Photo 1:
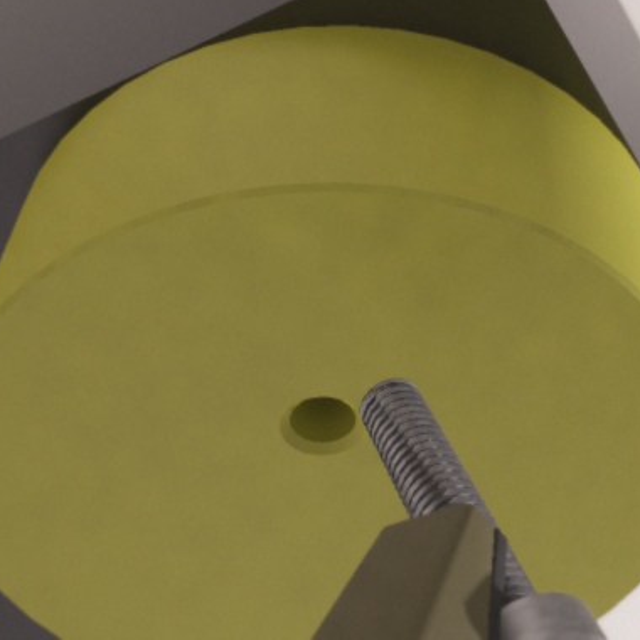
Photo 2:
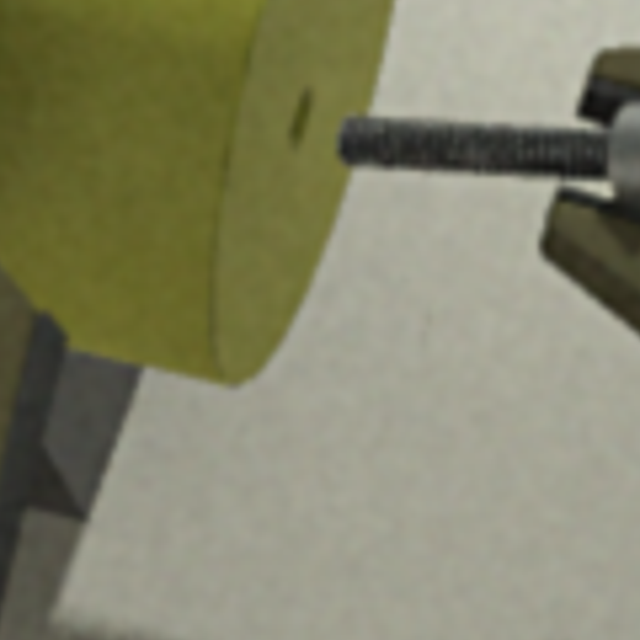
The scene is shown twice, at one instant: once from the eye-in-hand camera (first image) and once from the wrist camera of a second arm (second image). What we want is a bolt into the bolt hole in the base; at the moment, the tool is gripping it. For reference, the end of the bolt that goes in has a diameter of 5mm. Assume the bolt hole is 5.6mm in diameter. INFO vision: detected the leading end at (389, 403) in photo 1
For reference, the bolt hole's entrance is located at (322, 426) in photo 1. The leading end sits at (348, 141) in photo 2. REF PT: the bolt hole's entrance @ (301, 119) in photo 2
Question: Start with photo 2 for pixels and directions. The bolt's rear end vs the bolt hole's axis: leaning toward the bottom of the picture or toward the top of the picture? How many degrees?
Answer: Up, 9°
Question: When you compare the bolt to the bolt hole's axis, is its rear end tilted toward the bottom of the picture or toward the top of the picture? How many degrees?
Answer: Up, 9°
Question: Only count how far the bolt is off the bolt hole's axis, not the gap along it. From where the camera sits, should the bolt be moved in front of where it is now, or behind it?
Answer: behind
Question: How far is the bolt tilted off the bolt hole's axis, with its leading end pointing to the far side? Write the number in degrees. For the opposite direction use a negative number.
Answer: 19
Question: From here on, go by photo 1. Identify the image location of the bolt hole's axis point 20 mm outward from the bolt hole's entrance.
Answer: (303, 627)
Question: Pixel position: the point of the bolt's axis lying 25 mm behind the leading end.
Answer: (506, 621)
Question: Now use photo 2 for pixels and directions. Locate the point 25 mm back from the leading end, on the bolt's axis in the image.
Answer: (596, 155)
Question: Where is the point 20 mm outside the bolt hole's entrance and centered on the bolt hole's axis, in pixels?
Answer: (497, 167)
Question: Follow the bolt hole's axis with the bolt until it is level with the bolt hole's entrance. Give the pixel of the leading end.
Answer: (275, 123)
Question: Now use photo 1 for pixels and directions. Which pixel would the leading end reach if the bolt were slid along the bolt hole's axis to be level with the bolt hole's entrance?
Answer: (391, 341)
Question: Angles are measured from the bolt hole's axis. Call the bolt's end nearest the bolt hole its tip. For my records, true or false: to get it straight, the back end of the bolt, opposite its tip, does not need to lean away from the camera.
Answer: False
